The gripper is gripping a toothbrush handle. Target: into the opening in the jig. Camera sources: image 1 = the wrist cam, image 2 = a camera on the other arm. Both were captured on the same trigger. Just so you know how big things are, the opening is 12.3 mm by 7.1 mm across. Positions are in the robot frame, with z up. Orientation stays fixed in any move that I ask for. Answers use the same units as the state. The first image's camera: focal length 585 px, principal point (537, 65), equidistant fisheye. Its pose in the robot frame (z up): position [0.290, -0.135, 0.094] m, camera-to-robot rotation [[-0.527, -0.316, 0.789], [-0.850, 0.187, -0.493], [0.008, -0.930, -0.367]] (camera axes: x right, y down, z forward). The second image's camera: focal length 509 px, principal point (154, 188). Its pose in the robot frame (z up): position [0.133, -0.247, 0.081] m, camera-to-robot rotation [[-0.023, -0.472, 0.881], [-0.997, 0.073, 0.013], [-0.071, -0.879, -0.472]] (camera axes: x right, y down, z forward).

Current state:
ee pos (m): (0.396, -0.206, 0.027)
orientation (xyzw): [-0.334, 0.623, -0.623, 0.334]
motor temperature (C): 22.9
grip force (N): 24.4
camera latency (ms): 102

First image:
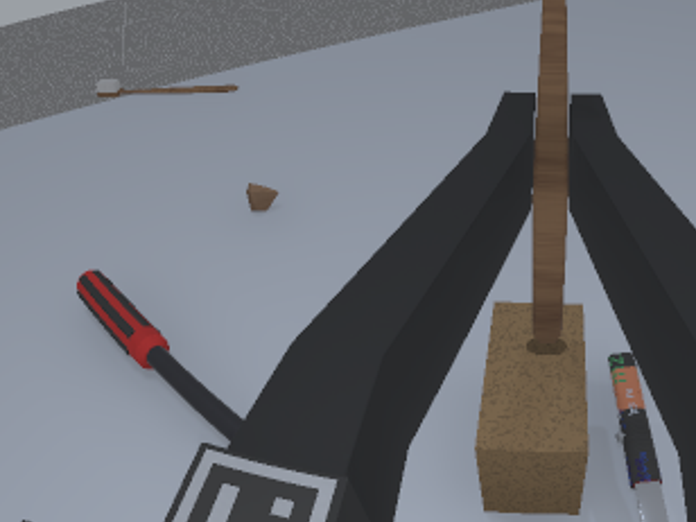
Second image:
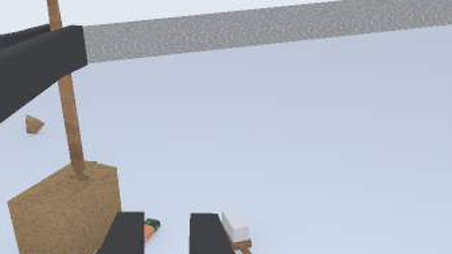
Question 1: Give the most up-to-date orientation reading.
[-0.334, 0.623, -0.623, 0.334]

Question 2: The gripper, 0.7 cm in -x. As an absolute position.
(0.389, -0.206, 0.027)
